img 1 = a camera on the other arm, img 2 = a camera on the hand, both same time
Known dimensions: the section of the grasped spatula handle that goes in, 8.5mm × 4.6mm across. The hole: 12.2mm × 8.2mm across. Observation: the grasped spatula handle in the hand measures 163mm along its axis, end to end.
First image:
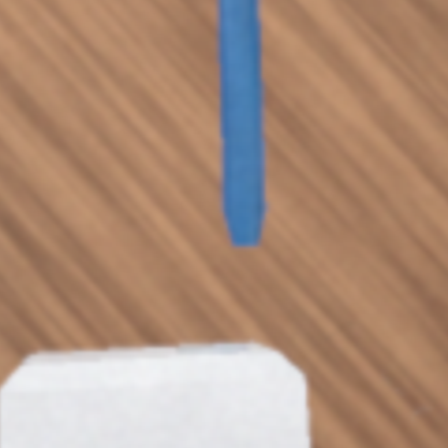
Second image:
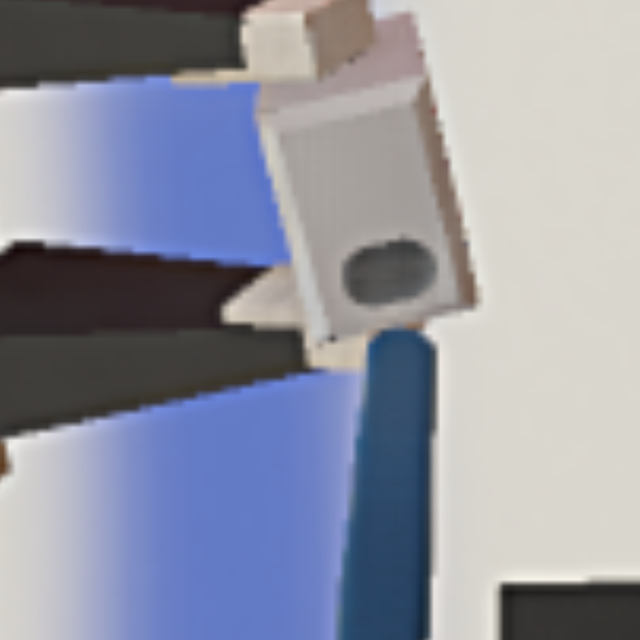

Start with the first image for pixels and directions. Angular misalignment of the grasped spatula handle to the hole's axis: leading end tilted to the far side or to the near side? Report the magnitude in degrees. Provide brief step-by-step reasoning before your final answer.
If it were straight, the grasped spatula handle would be seen about 91° from end-on
It's seen about 87° from end-on
Its rear end leans 91 - 87 = 4° to the near side, so its leading end points to the far side
=> Far side, 4 deg
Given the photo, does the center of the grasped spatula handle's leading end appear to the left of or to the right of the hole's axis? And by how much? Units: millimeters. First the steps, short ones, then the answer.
Leading end at [245, 246], hole at [212, 349]
Gap along the axis ≈ 11.4 mm
Pushed straight in, it lands at [251, 346]
Its miss has a component of 39.0 px right
Scale that way ≈ 8.69 px/mm
Offset = 39.0 / 8.69 = 4.5 mm
=> Right, 4.5 mm
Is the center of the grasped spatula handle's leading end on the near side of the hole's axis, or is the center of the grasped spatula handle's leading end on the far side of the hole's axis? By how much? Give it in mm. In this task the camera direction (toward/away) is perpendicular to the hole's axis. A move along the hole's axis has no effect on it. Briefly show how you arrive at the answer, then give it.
The first image: leading end at [245, 246], hole at [212, 349]
The second image: leading end at [402, 338], hole at [388, 273]
Let g be the gap along the axis, d the offset away from the first image's camera, and s the offset to the right in the first image
s ≈ 4.5 mm
In the first image it looks 11.4 mm out along the axis: 1.0 g + 0.07 d = 11.4
In the second image it looks 1.0 mm across the axis (right is positive): 1.0 d + 0.03 s = 1.0
Solving: g = 11.3 mm, d = 0.9 mm
=> Far side, 0.9 mm
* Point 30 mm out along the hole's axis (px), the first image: [199, 90]
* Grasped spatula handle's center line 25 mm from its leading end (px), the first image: [240, 36]
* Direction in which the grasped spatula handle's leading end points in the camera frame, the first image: [0.02, 0.99, -0.16]
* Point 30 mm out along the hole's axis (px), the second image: [396, 362]
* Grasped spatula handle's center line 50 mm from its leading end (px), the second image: [388, 548]
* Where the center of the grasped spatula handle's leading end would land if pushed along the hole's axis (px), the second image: [399, 305]
